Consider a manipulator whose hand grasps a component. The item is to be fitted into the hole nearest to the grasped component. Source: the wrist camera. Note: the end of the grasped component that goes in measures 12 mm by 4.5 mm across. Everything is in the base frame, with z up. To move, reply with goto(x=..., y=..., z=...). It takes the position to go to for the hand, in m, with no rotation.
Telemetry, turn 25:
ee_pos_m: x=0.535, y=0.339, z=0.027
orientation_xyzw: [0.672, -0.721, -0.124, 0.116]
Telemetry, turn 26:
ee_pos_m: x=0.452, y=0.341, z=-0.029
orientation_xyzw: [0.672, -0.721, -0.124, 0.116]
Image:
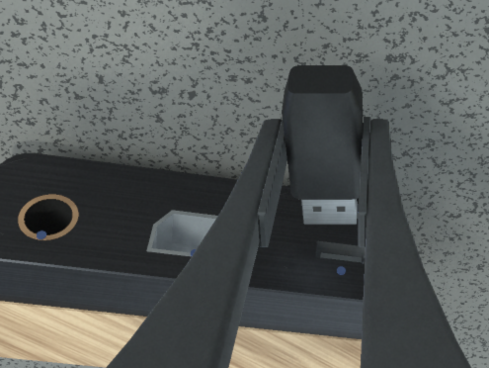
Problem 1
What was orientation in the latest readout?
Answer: [0.672, -0.721, -0.124, 0.116]
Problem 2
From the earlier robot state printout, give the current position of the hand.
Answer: x=0.452, y=0.341, z=-0.029
